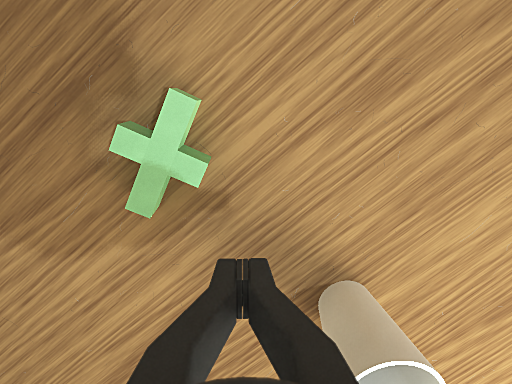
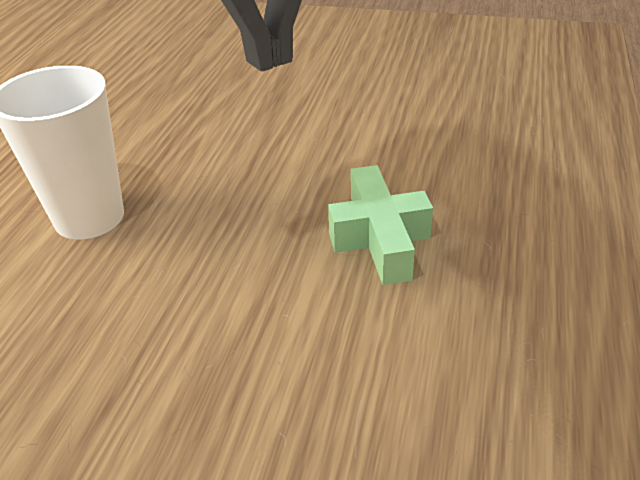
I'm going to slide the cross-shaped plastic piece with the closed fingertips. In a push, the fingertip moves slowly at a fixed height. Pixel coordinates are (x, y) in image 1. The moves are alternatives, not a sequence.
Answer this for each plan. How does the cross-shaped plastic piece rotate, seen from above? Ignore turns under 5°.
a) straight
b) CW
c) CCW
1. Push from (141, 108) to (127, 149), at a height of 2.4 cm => c
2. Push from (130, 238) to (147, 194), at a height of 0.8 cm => a
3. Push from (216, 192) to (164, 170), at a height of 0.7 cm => b
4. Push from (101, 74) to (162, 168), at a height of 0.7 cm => c
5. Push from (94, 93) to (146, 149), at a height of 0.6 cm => c
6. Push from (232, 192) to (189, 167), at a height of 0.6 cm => a
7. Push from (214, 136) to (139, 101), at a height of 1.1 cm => c
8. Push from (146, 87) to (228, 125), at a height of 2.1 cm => b
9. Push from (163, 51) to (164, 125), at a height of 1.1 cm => b
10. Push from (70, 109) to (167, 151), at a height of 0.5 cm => a
